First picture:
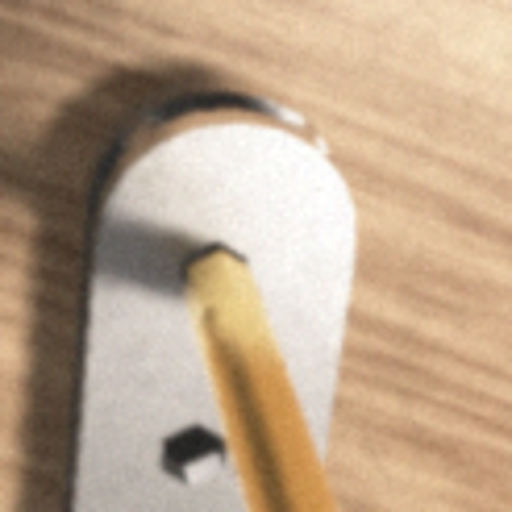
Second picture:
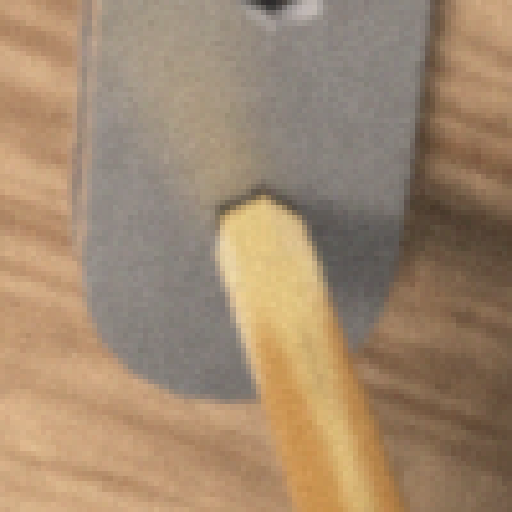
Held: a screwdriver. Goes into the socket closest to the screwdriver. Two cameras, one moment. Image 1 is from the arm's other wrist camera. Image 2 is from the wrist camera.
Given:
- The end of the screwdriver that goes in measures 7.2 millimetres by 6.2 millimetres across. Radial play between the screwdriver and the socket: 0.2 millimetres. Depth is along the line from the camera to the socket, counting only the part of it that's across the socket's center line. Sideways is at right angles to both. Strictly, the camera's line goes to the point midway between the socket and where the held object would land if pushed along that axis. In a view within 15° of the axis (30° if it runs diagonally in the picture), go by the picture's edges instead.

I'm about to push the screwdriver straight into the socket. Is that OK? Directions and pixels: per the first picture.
Yes. It's lined up and straight, so slide it straight in.

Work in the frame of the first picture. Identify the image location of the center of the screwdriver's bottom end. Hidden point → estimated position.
(217, 282)

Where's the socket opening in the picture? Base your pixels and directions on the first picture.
(213, 274)

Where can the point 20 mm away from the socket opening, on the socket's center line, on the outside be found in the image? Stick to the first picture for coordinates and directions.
(247, 375)

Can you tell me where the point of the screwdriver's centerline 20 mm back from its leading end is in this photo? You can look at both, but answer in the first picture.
(251, 384)

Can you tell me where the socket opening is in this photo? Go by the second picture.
(257, 229)

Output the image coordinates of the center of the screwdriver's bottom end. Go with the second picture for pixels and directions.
(258, 235)

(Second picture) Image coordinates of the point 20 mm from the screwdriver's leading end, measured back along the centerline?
(301, 359)

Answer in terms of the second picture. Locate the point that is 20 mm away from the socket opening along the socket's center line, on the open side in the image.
(299, 352)

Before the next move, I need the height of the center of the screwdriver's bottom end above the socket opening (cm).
0.14

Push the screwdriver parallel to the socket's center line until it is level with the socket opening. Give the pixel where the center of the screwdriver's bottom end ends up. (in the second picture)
(255, 227)

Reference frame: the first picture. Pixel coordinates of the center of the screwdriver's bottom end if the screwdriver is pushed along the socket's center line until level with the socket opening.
(214, 276)
